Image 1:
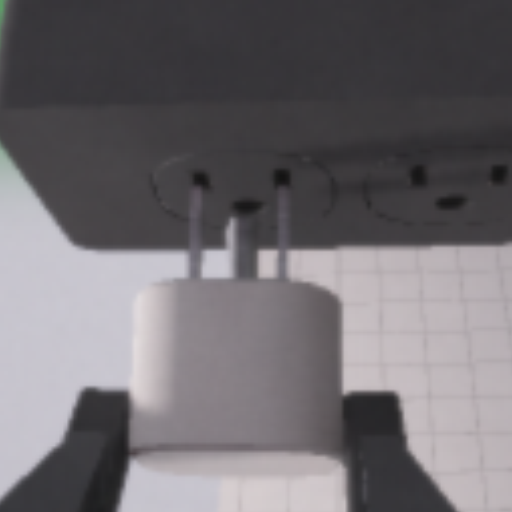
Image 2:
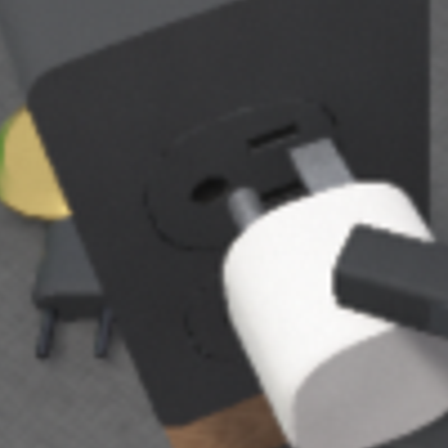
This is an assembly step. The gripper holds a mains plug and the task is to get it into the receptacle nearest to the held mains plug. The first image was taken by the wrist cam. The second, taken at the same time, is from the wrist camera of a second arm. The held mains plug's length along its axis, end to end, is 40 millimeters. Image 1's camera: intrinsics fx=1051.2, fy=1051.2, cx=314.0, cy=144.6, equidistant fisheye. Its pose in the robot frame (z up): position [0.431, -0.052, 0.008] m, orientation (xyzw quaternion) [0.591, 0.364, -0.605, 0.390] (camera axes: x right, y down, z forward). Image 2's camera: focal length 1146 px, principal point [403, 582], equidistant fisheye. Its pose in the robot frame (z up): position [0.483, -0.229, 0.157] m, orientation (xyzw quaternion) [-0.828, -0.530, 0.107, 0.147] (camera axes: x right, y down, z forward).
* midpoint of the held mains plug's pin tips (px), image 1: [242, 205]
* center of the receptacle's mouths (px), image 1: [245, 193]
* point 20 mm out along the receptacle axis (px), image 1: [242, 314]
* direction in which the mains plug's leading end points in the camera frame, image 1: [0.00, -0.90, 0.43]
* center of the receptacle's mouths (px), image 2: [246, 177]
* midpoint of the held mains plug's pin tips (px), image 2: [277, 185]
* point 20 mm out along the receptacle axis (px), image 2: [295, 271]
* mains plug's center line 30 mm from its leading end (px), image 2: [357, 333]
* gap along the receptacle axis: 3.7 mm
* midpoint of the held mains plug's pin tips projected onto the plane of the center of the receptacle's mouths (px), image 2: [269, 169]
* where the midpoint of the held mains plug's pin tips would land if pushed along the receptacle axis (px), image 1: [242, 183]
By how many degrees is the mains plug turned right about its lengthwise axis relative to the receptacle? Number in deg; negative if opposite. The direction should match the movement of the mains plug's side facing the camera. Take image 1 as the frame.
3
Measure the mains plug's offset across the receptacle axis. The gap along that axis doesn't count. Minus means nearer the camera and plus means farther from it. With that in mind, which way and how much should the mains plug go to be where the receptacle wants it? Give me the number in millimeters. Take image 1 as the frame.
+3.7 mm
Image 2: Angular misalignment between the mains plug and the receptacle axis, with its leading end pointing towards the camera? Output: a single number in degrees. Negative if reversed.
0
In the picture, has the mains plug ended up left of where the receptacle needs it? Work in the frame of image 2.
No
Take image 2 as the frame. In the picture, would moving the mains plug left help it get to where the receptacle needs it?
Yes
